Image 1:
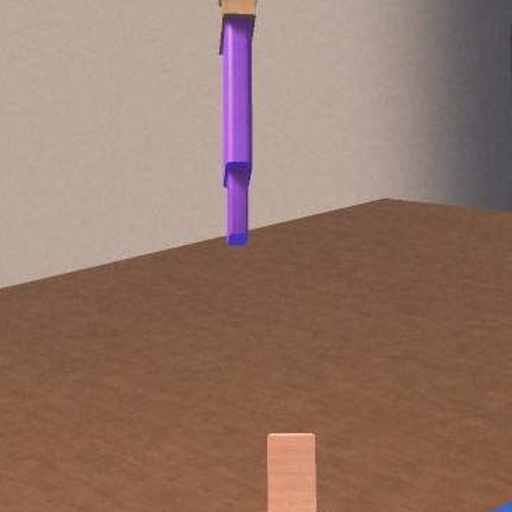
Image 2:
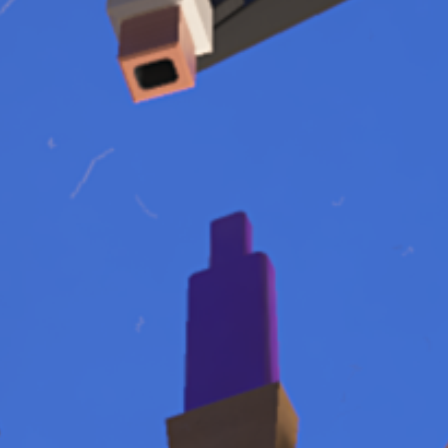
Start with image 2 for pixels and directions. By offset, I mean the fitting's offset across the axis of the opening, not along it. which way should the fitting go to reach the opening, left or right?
left
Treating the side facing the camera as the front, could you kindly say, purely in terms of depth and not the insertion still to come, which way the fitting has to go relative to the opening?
Toward the front
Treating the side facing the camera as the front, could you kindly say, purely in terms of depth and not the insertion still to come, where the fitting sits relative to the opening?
Behind it
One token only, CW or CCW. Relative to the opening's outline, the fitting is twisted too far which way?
CCW
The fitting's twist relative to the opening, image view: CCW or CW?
CCW
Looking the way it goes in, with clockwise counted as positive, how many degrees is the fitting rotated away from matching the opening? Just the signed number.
-5.7
